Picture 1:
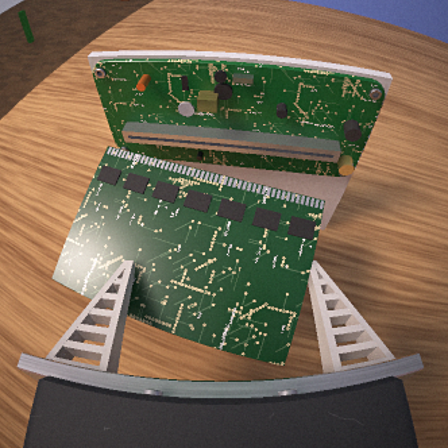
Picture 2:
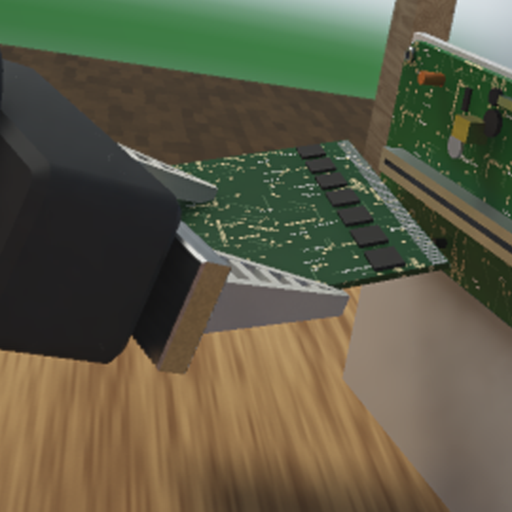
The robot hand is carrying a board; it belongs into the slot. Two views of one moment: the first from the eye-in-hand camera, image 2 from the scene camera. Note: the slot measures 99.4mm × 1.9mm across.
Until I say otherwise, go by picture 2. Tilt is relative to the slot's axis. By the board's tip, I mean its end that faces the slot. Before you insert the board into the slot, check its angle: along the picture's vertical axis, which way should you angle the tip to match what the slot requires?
Down
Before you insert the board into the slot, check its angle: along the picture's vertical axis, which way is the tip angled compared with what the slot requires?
Up
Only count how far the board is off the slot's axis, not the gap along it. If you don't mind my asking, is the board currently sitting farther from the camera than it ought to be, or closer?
farther
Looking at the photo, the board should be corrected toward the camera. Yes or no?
Yes
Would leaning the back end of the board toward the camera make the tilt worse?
No
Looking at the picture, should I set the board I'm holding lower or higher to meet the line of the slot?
lower
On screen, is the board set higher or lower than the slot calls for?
higher
